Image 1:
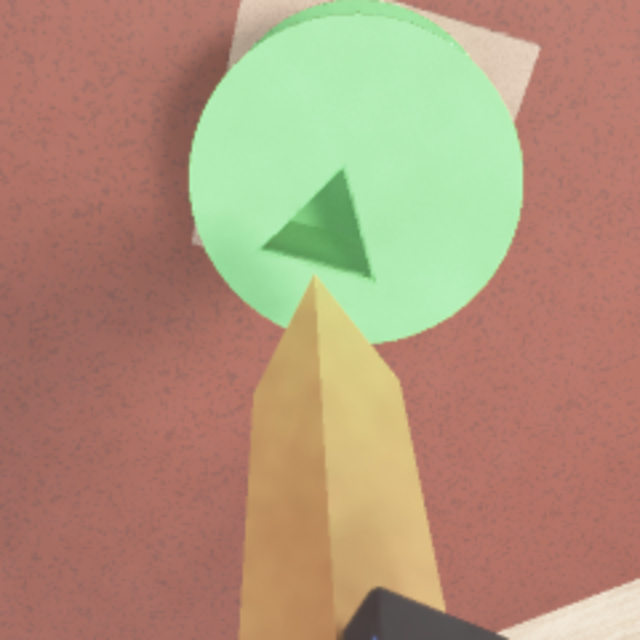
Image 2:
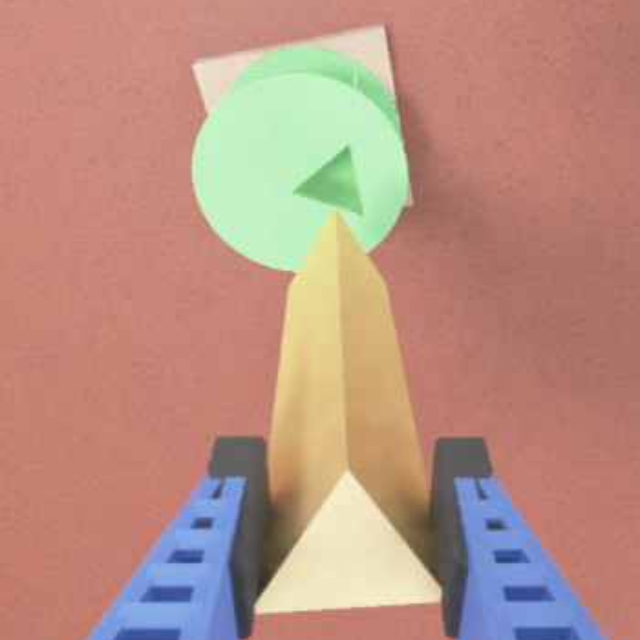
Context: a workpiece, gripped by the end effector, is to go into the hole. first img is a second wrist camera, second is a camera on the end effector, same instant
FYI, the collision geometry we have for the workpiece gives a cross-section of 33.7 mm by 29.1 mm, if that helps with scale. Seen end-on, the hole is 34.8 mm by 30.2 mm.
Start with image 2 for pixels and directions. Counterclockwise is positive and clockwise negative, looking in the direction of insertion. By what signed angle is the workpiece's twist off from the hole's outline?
+20°

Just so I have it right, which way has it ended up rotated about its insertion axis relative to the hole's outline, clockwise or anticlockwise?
Anticlockwise

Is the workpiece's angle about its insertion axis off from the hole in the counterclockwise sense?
Yes.

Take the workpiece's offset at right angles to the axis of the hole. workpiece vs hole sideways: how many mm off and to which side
2.7 mm, right

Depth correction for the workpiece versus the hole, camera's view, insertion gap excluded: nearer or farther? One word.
farther

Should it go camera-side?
No.

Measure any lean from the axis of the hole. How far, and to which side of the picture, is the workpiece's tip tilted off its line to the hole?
2° to the left

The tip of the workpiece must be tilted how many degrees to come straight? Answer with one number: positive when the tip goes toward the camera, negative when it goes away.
+6°
